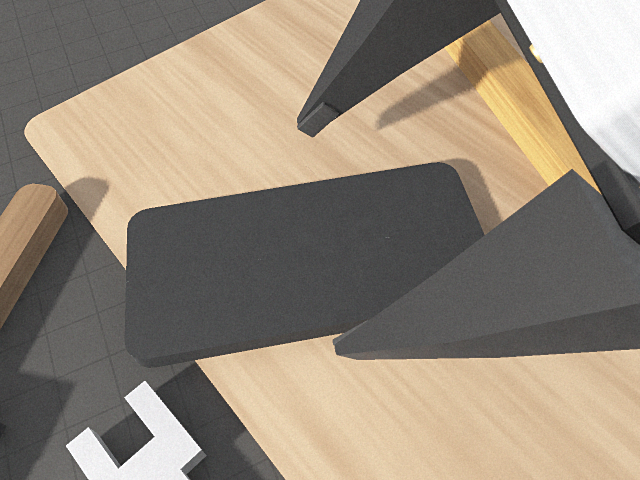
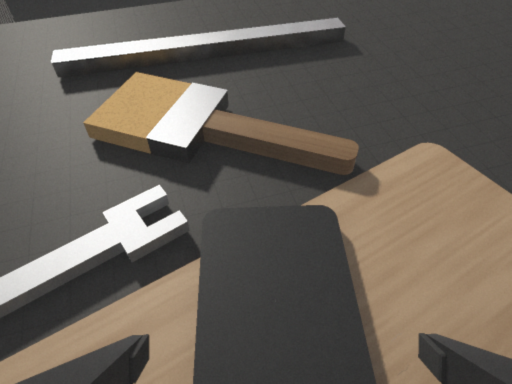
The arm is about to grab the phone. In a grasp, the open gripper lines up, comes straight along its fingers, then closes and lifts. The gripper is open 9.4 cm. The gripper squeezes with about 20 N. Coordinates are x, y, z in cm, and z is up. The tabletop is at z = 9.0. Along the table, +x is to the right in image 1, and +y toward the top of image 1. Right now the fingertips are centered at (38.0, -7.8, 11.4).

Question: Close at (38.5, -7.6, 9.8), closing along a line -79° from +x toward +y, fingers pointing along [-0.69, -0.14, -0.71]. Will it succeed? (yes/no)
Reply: yes
